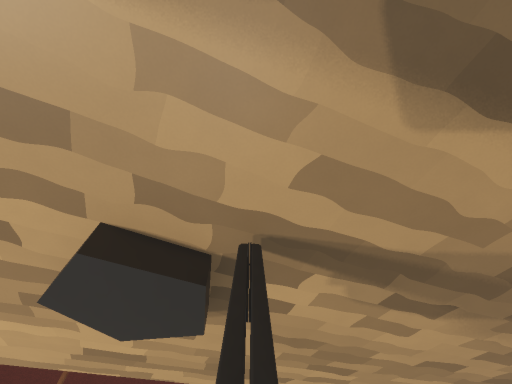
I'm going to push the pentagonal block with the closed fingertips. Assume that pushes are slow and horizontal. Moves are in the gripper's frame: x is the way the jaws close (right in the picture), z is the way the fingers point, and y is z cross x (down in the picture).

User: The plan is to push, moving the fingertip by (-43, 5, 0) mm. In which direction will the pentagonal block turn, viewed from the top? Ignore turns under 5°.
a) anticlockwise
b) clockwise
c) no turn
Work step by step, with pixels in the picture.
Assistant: The push goes from (249, 249) to (154, 255).
In the picture, it goes mostly left.
The center of mass is at (139, 292).
The push's line passes above the center of mass.
Pushing left, above the center of mass, turns it counterclockwise.
Answer: a

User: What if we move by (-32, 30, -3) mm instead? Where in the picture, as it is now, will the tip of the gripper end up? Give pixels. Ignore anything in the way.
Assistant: (186, 290)

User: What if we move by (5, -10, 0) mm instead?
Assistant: (261, 234)

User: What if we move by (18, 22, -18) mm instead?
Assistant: (290, 315)
